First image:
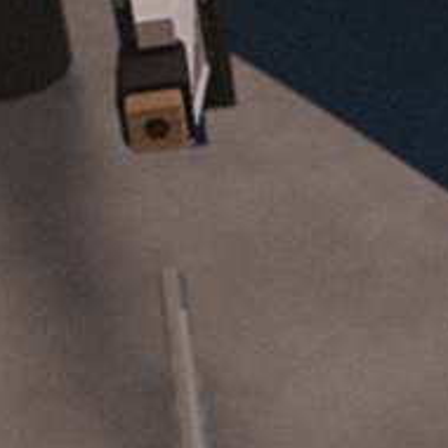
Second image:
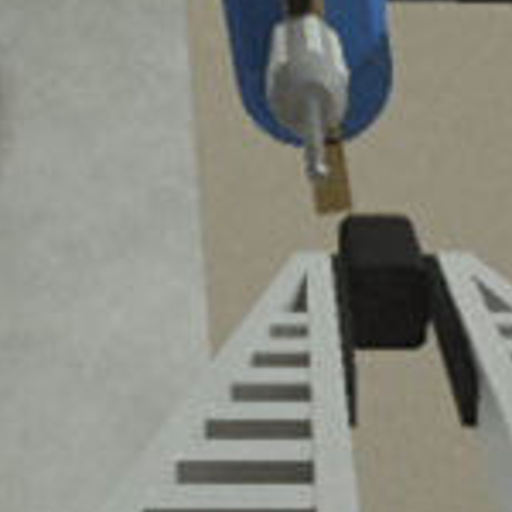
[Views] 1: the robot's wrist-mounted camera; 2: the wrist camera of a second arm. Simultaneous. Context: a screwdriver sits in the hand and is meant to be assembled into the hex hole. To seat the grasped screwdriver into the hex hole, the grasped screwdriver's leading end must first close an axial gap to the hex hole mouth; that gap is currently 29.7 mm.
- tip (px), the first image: x=171, y=277
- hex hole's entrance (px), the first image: x=157, y=129
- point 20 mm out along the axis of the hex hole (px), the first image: x=159, y=192
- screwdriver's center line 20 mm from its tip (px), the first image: x=182, y=370
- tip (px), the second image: x=316, y=175
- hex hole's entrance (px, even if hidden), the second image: x=372, y=238
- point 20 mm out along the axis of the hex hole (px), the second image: x=363, y=194
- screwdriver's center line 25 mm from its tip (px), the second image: x=312, y=132
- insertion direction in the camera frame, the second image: [0.00, 0.20, -0.98]
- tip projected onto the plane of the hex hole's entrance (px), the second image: x=321, y=237
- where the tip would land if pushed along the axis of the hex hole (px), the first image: x=166, y=173
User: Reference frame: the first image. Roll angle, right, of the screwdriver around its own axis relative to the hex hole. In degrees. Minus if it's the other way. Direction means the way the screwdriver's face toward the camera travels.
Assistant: -1
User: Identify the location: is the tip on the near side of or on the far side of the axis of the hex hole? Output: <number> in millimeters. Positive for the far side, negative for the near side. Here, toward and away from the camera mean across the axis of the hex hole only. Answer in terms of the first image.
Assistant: 7.4
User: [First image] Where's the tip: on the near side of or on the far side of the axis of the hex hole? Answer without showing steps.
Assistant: far side
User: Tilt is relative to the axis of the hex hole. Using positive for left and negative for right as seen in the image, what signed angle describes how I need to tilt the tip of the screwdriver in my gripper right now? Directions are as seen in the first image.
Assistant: -2°
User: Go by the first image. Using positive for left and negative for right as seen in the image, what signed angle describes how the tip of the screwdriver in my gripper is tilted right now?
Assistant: 2°
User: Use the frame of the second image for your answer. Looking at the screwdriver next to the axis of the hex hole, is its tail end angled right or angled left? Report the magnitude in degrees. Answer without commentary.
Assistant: 0 degrees
